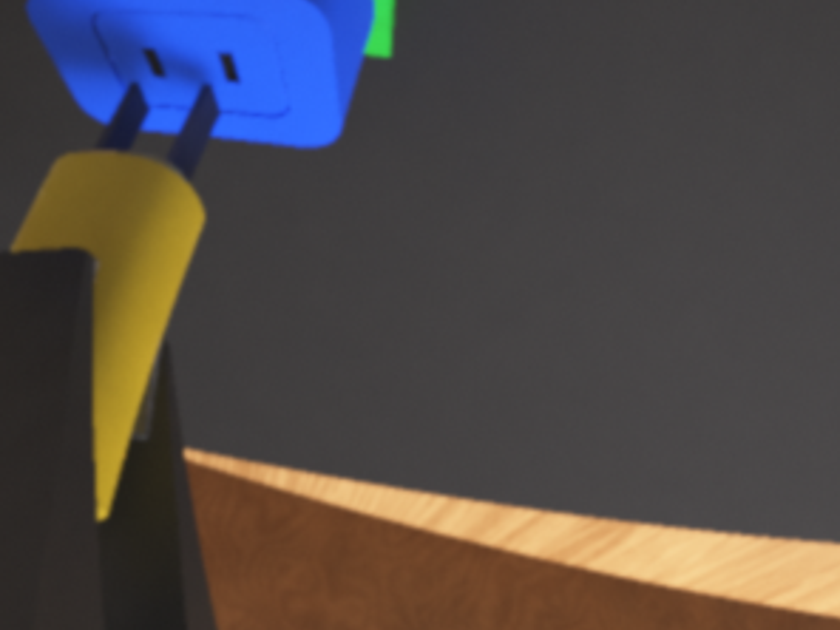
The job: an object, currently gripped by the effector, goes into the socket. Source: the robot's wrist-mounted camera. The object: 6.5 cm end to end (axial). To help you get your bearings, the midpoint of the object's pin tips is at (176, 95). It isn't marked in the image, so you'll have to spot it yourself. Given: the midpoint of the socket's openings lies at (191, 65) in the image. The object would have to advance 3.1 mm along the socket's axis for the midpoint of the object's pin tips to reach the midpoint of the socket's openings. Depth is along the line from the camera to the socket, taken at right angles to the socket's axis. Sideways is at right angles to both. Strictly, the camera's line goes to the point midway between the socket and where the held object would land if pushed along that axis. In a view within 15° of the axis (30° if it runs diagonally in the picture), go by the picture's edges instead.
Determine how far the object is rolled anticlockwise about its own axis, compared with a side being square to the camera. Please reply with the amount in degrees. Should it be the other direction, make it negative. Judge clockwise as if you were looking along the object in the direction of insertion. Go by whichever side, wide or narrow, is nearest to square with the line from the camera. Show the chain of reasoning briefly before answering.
Across its tip, its midline runs from (137, 95) to (217, 97)
Square to the camera, that would run from (137, 76) to (215, 115)
So it's rolled about 36° anticlockwise
=> 36

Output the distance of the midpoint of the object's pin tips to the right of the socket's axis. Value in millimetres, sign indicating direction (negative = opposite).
-0.1

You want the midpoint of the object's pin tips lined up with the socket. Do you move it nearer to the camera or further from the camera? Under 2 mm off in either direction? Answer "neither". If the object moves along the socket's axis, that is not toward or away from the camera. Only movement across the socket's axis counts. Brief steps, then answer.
Tip at (176, 95), socket at (191, 65)
Gap along the axis ≈ 3.1 mm
Pushed straight in, it lands at (183, 80)
Its miss has a component of 17.2 px further from the camera
Scale that way ≈ 3.69 px/mm
Offset = 17.2 / 3.69 = 4.7 mm
=> Nearer

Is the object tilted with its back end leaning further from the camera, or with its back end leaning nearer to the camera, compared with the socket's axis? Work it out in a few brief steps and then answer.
If it were straight, the object would be seen about 57° from end-on
It's seen about 51° from end-on
Its back end leans 57 - 51 = 6° nearer to the camera, so its tip points further from the camera
=> Nearer

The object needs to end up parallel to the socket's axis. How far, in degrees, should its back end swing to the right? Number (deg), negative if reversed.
3

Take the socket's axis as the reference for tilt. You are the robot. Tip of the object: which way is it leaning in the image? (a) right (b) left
a
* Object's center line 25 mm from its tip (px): (113, 224)
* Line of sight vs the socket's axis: 54°
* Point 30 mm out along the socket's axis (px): (120, 236)
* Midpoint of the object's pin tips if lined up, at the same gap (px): (184, 80)
